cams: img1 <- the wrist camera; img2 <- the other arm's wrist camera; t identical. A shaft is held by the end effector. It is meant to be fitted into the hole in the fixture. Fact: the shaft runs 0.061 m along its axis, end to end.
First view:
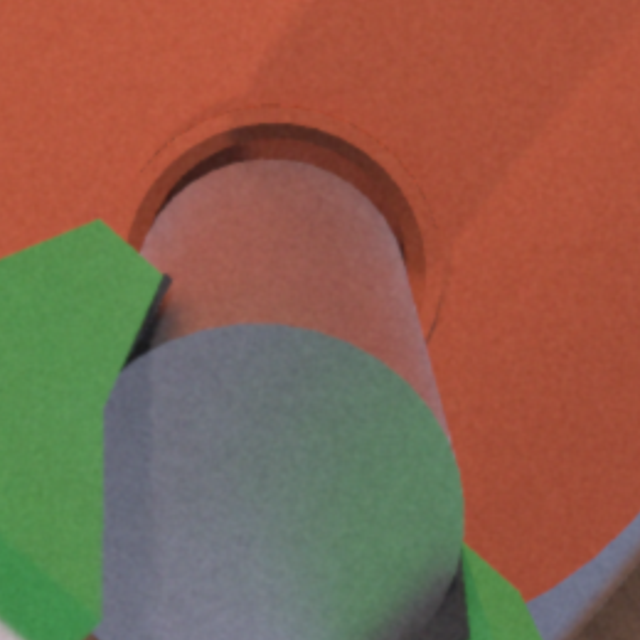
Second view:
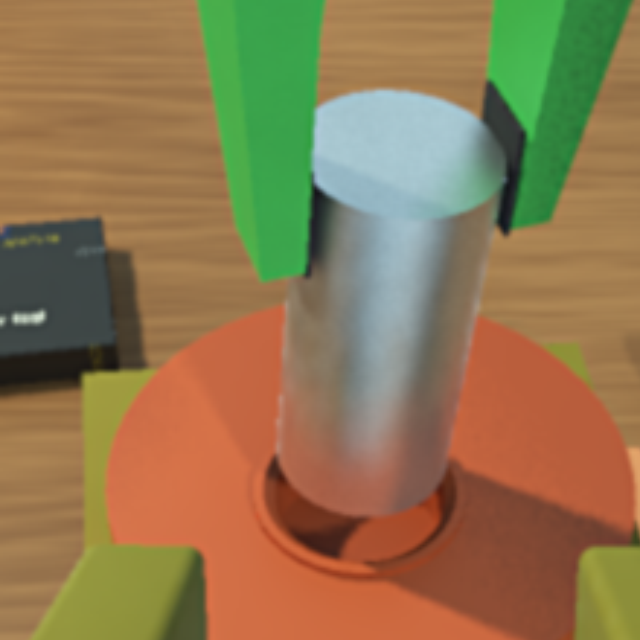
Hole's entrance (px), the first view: (275, 273)
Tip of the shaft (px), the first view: (271, 292)
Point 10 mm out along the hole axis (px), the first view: (272, 291)
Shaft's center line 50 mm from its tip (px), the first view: (261, 462)
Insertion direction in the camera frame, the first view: [-0.02, -0.19, 0.98]
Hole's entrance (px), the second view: (360, 488)
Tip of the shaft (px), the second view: (362, 451)
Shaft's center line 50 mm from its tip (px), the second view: (392, 218)
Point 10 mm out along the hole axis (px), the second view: (361, 449)
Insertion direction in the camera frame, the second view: [-0.05, 0.63, 0.78]
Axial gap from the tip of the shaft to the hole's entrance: 9.8 mm
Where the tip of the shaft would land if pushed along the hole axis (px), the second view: (360, 488)
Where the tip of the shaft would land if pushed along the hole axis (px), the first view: (274, 274)

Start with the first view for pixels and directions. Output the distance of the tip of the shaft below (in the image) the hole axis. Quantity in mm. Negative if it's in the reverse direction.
0.1

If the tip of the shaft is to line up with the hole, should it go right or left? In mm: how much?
Right, 0.1 mm

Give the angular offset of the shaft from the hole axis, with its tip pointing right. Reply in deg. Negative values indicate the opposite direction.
-1

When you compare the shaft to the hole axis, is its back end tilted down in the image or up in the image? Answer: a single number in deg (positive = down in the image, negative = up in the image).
3

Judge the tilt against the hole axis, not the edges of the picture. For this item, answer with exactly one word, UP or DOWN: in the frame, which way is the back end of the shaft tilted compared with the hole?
DOWN
